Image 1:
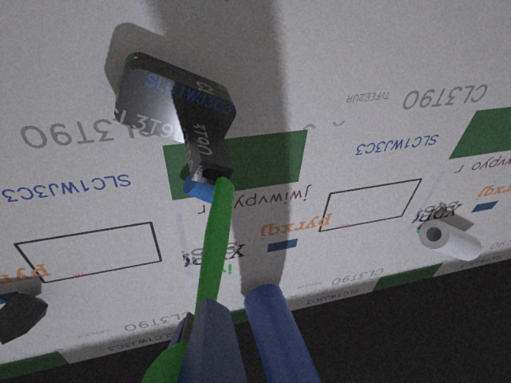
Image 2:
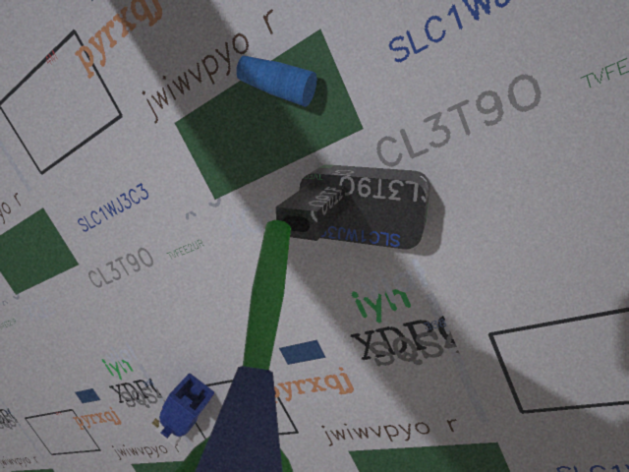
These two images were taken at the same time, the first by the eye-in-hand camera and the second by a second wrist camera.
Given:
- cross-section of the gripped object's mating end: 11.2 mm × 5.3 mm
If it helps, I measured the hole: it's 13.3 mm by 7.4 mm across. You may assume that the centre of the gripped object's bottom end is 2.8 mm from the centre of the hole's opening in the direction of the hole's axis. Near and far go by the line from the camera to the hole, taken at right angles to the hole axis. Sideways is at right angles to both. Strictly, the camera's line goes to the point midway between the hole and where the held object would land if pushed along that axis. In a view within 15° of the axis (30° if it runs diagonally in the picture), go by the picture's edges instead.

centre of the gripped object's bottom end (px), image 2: (278, 223)
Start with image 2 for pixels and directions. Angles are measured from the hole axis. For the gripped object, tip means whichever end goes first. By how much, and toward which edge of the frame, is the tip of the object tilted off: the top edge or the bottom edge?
18° toward the top edge
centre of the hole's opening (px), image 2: (296, 223)
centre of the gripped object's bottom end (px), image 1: (226, 181)
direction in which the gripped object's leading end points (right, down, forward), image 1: [0.00, -0.49, 0.87]
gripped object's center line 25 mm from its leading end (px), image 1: (222, 204)
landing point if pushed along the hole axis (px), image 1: (225, 177)
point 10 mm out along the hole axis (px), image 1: (216, 186)
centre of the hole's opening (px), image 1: (213, 174)
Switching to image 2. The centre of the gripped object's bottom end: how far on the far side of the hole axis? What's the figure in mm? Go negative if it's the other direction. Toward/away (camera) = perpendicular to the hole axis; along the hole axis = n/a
5.3
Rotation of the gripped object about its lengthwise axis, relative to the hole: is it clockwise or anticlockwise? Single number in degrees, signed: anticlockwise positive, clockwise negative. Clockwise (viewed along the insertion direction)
-14
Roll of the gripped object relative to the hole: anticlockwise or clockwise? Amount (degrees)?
14° clockwise
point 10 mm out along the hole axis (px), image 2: (287, 231)
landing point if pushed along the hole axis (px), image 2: (281, 221)
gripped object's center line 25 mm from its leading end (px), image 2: (274, 251)
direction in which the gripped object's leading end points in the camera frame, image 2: [0.00, -0.49, 0.87]
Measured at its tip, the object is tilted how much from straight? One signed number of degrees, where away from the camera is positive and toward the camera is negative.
+11°
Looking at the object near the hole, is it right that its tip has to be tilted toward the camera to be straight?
Yes
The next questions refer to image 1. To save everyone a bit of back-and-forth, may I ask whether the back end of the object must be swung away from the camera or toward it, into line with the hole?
Away
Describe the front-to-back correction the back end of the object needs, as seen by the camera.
Leaning away from the camera
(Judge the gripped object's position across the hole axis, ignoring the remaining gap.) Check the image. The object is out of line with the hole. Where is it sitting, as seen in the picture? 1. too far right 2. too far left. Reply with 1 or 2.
1
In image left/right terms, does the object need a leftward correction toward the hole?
Yes
